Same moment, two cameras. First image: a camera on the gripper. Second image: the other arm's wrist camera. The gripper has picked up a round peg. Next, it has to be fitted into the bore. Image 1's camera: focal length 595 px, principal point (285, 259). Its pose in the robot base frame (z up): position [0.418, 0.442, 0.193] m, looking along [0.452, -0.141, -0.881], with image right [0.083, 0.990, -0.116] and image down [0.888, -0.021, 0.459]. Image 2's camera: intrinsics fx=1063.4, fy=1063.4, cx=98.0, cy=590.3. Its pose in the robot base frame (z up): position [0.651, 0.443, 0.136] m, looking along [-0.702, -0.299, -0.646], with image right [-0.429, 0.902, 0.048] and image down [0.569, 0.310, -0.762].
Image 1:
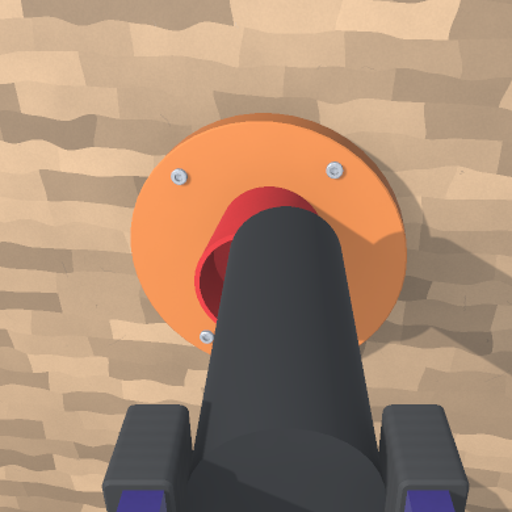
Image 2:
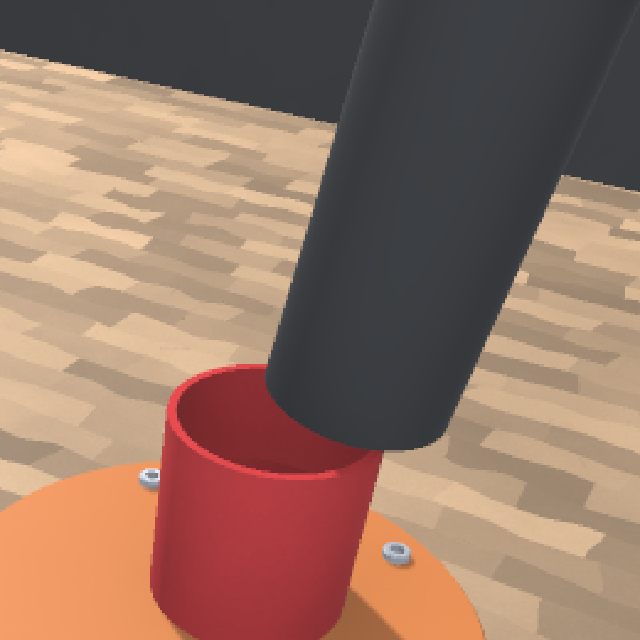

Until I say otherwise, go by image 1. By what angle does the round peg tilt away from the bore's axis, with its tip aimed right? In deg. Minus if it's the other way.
-7
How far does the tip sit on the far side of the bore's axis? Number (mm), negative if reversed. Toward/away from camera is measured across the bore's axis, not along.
-13.3
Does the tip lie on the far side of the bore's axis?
no
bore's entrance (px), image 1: (254, 288)
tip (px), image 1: (285, 258)
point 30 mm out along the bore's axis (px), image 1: (234, 350)
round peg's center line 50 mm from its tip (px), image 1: (285, 375)
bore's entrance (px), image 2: (276, 417)
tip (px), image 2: (356, 394)
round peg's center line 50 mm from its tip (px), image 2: (473, 77)
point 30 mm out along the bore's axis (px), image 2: (309, 236)
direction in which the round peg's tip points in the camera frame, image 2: [-0.14, 0.71, 0.69]
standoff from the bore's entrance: 2.0 mm
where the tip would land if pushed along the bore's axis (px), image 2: (354, 404)
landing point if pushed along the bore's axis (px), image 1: (286, 255)
